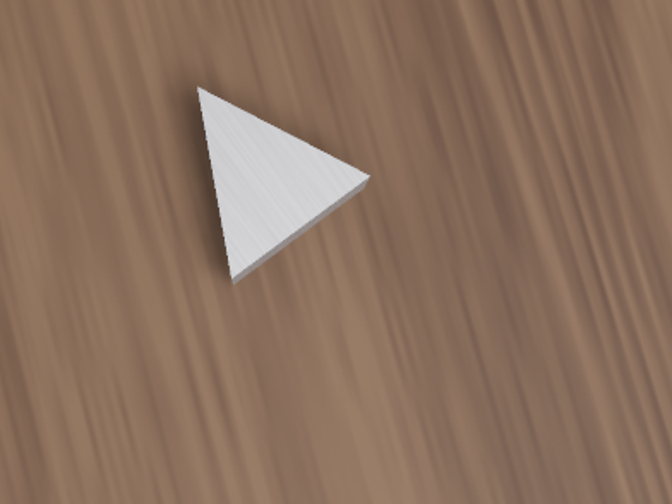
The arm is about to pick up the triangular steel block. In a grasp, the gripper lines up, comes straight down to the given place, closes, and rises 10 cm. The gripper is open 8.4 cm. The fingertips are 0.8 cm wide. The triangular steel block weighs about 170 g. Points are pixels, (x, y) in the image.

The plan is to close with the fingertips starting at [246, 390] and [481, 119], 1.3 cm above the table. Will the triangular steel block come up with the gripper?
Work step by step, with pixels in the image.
Way in: clear.
Between the pads: nothing. They close 0.6 cm to the side of it.
Answer: No
